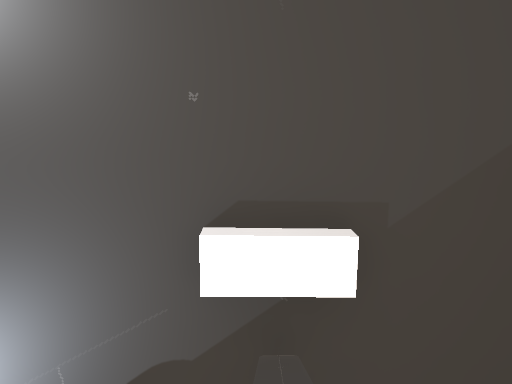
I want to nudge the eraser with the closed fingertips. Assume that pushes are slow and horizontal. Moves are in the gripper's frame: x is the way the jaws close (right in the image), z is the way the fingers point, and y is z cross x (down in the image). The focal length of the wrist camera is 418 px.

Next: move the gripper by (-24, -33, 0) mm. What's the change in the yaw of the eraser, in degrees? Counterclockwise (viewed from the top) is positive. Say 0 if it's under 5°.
-19

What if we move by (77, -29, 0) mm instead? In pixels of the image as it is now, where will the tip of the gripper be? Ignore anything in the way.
(506, 277)
